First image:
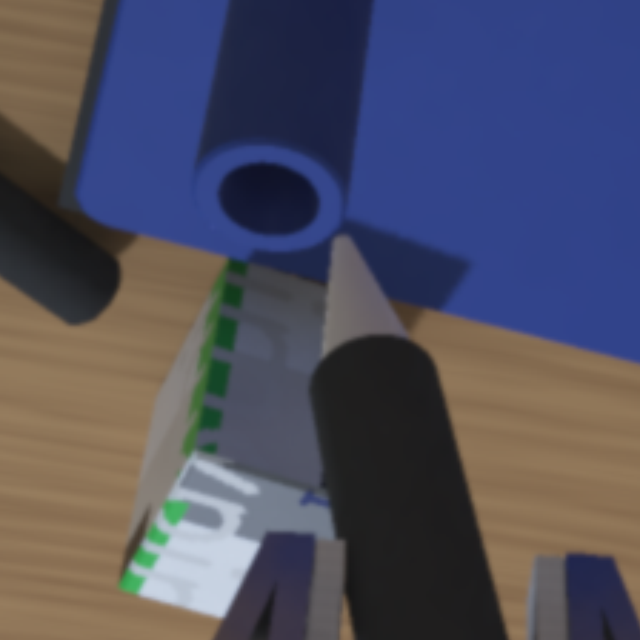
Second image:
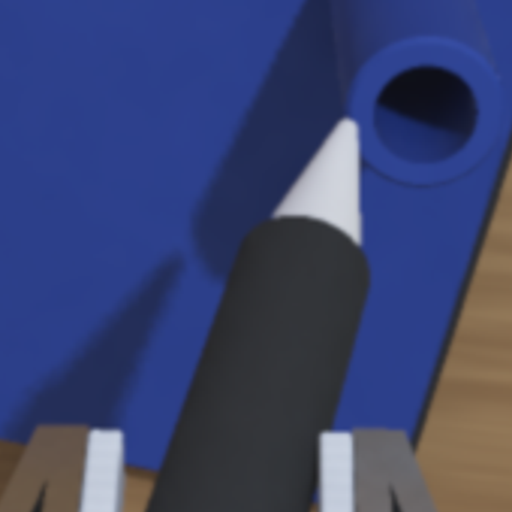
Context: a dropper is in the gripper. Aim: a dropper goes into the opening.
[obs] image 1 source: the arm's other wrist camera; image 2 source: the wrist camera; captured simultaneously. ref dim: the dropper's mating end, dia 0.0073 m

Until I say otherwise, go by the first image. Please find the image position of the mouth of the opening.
(268, 199)

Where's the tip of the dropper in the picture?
(342, 243)

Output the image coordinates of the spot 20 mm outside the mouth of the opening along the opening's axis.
(235, 399)

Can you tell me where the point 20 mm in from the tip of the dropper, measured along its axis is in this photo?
(380, 411)

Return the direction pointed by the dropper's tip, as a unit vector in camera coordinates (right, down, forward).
[-0.19, -0.64, 0.74]

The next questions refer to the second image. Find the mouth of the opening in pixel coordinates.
(425, 115)

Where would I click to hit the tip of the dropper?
(347, 128)

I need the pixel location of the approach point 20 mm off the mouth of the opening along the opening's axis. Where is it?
(450, 231)

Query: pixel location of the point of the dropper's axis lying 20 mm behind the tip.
(295, 297)

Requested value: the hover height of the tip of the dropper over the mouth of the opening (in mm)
3.5

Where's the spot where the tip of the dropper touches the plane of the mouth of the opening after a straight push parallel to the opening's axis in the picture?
(345, 110)

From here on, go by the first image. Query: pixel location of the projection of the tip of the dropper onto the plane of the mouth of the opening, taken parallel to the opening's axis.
(346, 210)

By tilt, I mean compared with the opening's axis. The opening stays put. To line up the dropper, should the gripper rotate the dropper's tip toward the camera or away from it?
Rotate the tip 12° toward the camera.

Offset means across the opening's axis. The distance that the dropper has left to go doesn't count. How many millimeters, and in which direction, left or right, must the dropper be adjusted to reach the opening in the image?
6.0 mm, left

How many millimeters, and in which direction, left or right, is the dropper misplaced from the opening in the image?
6.0 mm, right

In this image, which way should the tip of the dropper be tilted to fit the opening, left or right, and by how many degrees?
Right, 11 degrees
